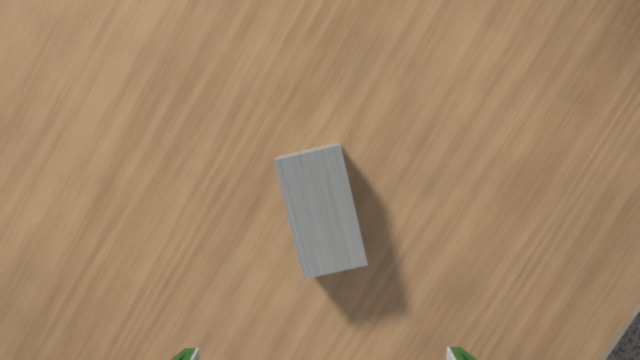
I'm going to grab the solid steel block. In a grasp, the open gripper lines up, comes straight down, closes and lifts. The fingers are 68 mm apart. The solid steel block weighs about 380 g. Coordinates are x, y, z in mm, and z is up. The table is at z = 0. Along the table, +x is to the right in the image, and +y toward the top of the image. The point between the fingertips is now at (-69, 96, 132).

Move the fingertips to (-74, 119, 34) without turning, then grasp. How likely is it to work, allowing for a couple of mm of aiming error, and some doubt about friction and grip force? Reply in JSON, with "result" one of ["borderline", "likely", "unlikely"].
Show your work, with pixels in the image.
Open fingertips: (238, 211) and (387, 210)
Their height above the table: 34 mm
Way in: clear.
Between the pads: nothing. They close 9 mm short of it.
Answer: {"result": "unlikely"}
